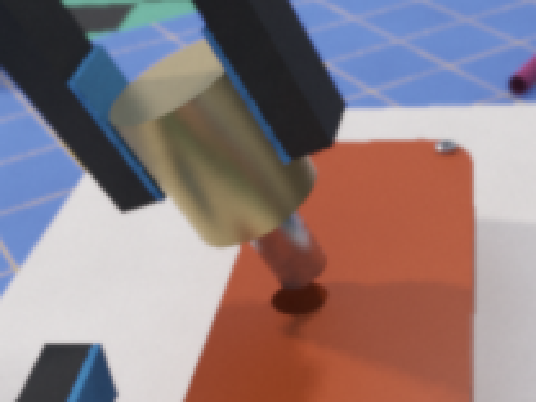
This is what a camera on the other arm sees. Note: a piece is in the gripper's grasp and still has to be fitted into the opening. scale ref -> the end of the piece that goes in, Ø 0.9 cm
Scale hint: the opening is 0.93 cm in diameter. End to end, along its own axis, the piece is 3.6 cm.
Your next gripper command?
Swing the piece's rear end 20.8° to the right, pivoting on its tip. Shift the piece 1 mm to the left and 1 mm toward the viewer. Then guide it straight in.
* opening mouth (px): (299, 297)
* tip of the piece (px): (303, 270)
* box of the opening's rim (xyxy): [270, 281, 328, 315]
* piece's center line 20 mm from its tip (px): (236, 171)
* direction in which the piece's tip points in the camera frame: [0.39, 0.65, 0.65]
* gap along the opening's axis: 4 mm
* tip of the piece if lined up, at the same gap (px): (295, 276)
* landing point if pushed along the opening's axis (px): (307, 291)
